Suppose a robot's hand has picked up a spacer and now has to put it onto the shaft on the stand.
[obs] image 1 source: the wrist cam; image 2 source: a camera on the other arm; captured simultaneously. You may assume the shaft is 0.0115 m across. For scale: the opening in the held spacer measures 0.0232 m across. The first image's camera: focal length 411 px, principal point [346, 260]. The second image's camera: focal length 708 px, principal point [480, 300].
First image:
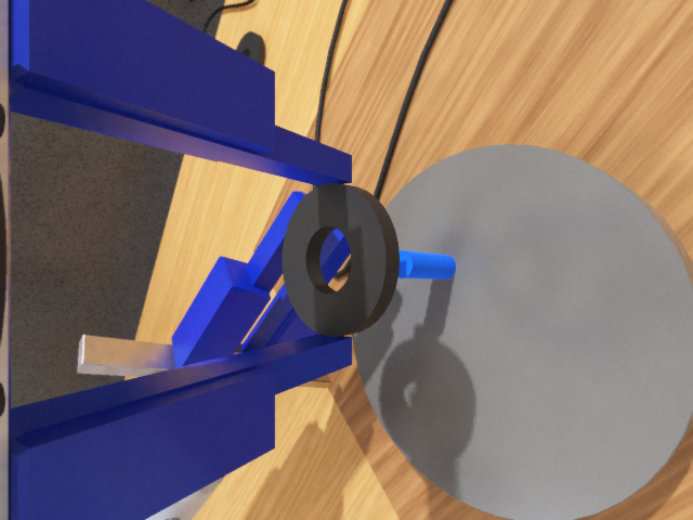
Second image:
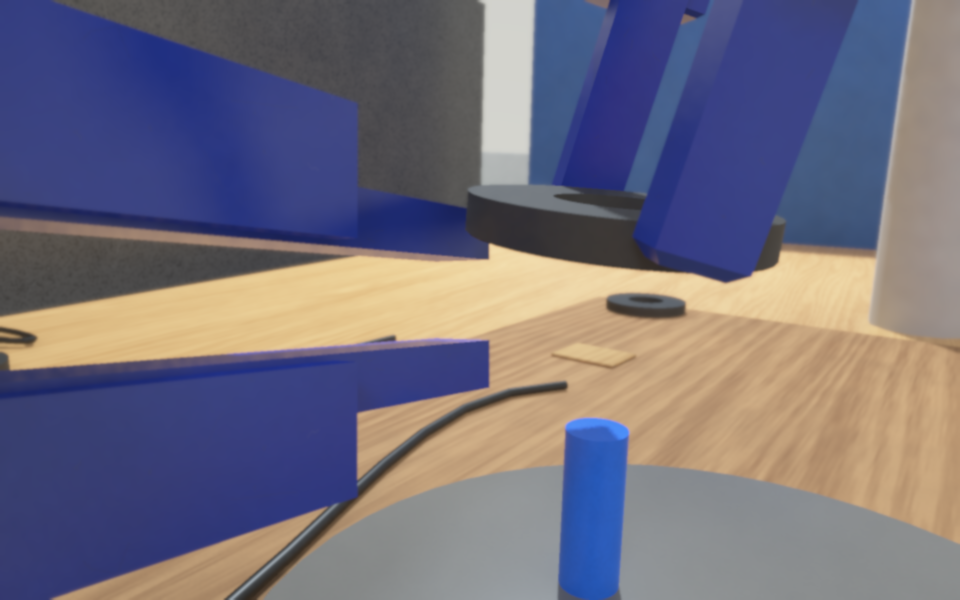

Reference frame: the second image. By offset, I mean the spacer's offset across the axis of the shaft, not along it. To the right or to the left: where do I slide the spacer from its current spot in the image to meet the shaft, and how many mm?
To the left, 1.4 mm

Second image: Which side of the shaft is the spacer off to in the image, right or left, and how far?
Right, 1.4 mm

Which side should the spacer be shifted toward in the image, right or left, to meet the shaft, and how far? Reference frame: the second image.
Left, 1.4 mm

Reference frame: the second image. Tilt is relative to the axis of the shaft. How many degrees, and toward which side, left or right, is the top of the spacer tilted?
4 degrees, right

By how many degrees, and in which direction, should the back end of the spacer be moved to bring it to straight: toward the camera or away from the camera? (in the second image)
2°, away from the camera

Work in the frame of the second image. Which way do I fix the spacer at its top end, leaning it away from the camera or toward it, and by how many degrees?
Away from the camera, 2°
